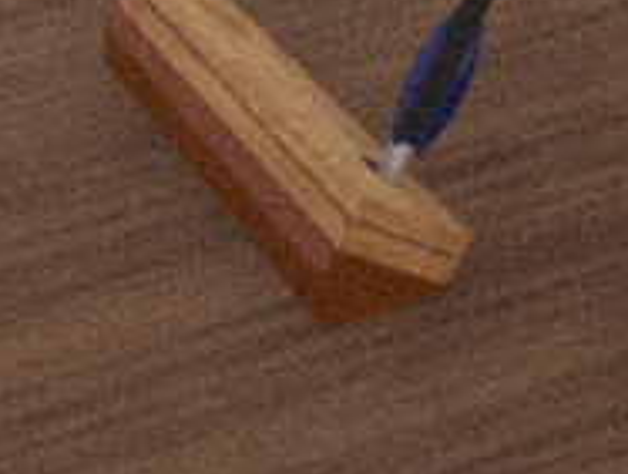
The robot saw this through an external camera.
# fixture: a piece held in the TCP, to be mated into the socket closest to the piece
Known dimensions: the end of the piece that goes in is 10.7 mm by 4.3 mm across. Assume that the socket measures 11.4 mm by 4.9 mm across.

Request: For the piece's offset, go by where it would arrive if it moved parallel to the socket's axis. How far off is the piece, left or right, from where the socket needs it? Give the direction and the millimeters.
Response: 1.8 mm right
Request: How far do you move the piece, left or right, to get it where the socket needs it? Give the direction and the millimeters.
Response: 1.8 mm left
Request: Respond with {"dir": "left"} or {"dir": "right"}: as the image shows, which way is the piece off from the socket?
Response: {"dir": "right"}
